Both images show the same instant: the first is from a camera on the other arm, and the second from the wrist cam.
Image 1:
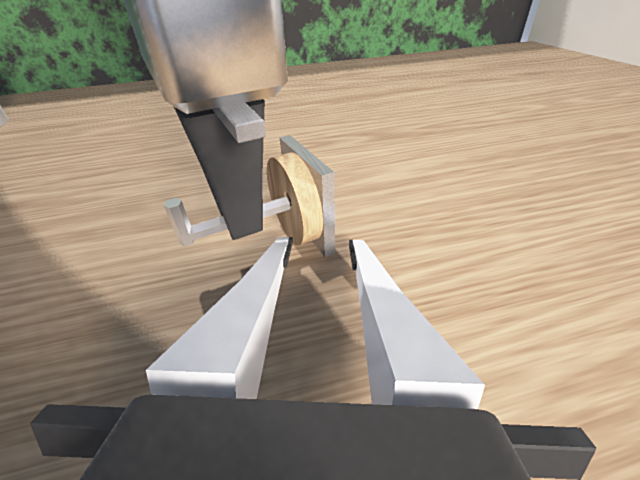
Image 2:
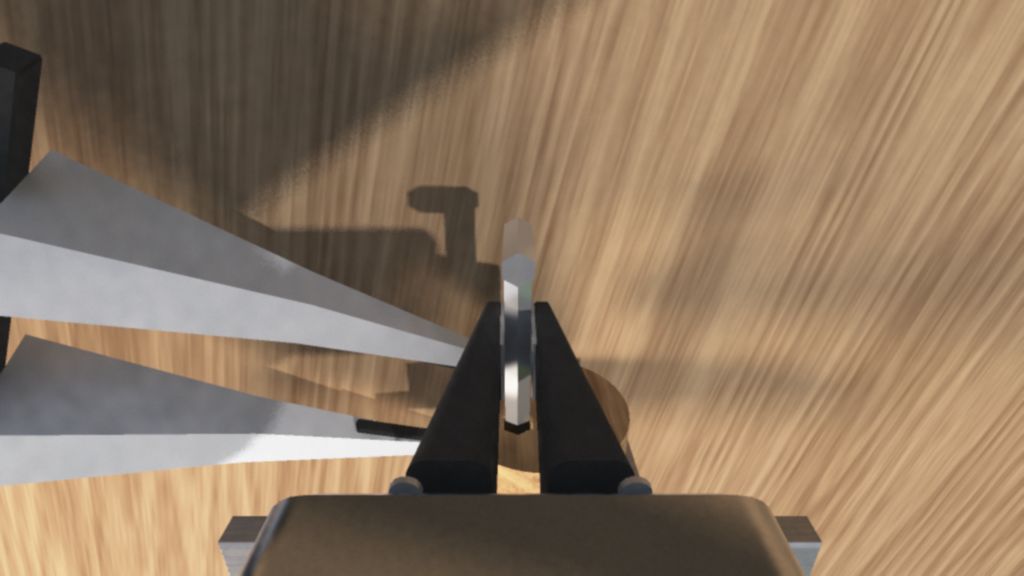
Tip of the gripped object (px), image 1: [287, 202]
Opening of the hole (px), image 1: [287, 199]
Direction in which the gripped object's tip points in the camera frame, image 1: [0.88, -0.32, 0.34]
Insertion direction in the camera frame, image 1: [0.88, -0.32, 0.34]
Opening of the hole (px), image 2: [517, 422]
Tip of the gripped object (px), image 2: [517, 417]
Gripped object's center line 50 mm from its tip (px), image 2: [517, 262]
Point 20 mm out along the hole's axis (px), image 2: [517, 365]
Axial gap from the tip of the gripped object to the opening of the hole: 0.1 mm
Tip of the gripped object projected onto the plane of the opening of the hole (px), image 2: [517, 417]
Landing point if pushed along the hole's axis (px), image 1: [288, 202]
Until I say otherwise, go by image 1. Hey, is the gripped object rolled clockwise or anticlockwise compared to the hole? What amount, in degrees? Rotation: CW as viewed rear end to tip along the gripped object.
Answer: Clockwise, 2°
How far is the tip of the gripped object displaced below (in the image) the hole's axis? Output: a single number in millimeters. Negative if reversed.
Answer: +1.8
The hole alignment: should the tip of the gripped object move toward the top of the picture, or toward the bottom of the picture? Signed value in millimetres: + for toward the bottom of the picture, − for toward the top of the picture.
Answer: -1.8
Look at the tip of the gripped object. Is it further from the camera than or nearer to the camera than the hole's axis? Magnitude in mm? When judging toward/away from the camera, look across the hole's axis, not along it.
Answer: Further, 1.4 mm
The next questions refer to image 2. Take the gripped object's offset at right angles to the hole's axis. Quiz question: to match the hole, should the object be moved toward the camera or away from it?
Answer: Toward it
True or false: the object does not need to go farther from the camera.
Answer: True
